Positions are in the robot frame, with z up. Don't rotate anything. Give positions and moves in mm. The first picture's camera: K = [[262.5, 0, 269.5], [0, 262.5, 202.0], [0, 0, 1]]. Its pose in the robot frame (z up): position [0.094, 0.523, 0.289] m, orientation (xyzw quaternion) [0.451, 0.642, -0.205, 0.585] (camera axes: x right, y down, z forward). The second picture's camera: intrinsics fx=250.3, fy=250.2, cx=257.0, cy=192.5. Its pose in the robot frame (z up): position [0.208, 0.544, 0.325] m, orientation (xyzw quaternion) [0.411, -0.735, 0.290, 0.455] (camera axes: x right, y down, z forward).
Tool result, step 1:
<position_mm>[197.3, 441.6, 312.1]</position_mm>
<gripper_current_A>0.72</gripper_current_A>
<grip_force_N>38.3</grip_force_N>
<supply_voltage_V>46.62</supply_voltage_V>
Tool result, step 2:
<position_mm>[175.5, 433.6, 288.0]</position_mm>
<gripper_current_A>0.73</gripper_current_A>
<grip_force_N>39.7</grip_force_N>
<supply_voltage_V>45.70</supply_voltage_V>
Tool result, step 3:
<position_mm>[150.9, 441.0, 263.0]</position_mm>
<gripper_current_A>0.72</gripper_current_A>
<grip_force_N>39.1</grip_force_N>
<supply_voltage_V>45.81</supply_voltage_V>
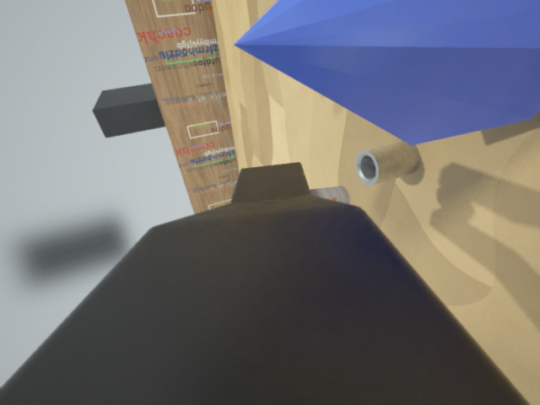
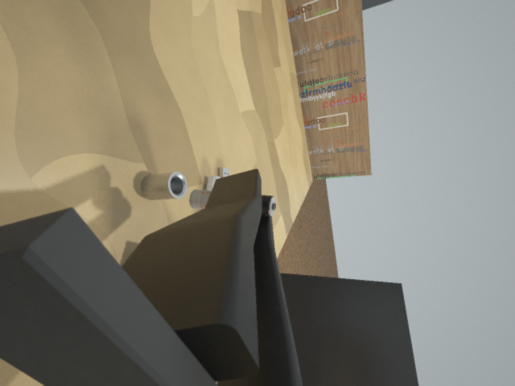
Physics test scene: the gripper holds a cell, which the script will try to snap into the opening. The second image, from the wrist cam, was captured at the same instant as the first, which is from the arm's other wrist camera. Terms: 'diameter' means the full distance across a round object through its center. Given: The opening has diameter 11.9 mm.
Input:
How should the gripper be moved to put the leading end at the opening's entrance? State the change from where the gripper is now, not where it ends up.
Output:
[0.8, -17.8, -24.4]
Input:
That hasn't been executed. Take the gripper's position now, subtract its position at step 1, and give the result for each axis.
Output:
[-46.4, -0.6, -49.1]
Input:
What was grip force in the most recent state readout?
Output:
39.1 N
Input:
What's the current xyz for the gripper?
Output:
[150.9, 441.0, 263.0]
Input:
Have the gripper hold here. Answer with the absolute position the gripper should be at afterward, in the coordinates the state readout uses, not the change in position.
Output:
[150.9, 441.0, 263.0]
